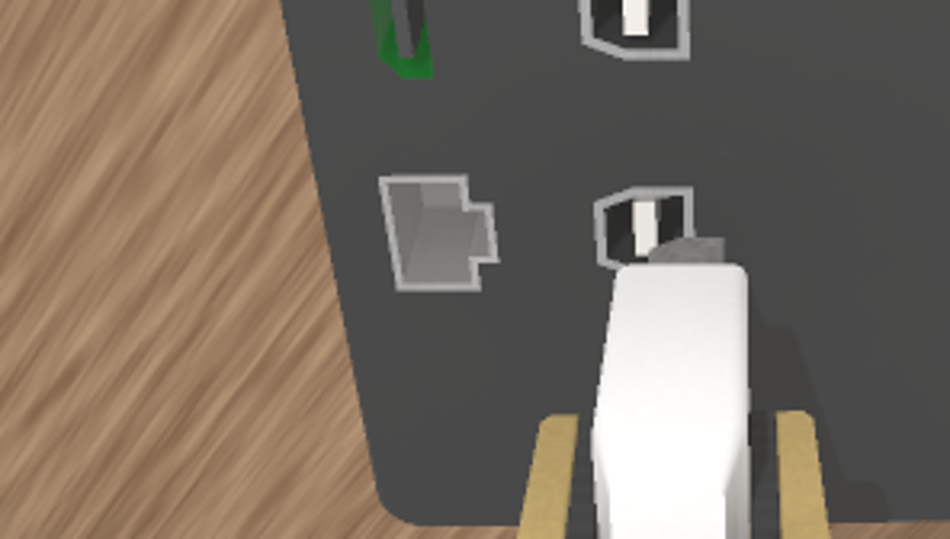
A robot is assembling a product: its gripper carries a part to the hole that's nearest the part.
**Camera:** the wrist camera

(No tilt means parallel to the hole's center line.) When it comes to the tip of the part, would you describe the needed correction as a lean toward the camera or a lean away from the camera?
Toward
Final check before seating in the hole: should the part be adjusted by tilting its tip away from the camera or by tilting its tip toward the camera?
It should be adjusted by tilting its tip 8° toward the camera.
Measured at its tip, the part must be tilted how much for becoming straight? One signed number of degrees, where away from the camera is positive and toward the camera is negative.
-8°
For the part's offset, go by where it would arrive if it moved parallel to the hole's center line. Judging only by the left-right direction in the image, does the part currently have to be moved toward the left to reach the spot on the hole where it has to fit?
Yes
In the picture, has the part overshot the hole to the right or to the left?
It has overshot to the right.
